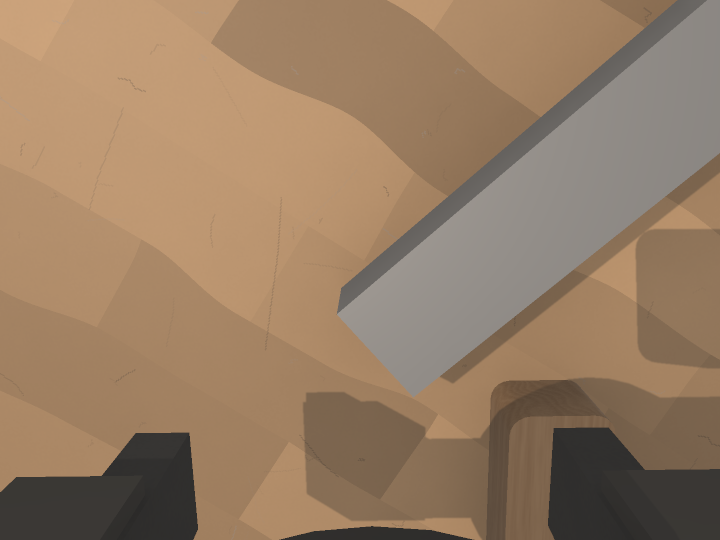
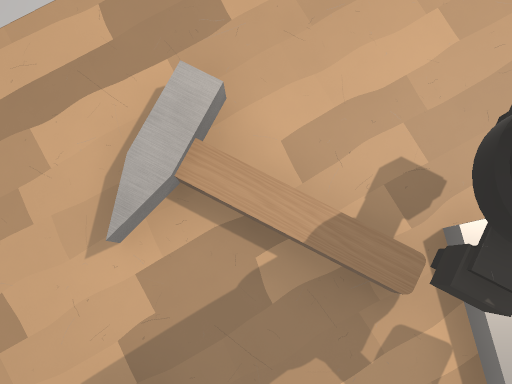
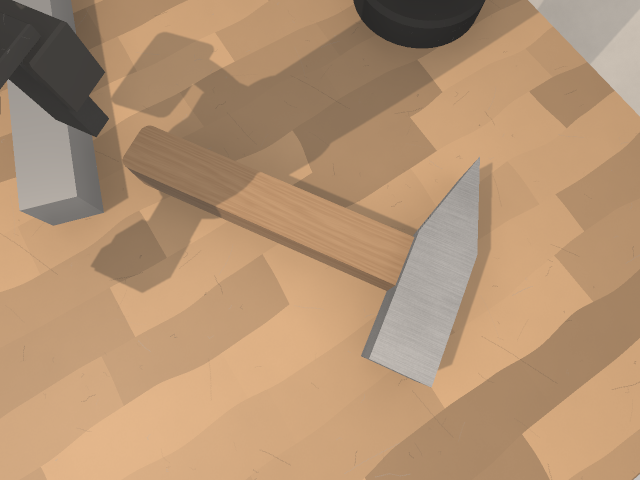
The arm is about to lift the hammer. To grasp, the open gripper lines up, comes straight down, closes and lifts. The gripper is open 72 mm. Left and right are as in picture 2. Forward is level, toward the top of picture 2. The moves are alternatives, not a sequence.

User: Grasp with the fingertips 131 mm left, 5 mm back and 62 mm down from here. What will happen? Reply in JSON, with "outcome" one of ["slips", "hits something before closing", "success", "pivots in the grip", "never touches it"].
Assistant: {"outcome": "hits something before closing"}

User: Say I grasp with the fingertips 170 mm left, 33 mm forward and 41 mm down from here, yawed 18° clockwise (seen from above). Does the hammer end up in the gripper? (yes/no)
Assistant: no
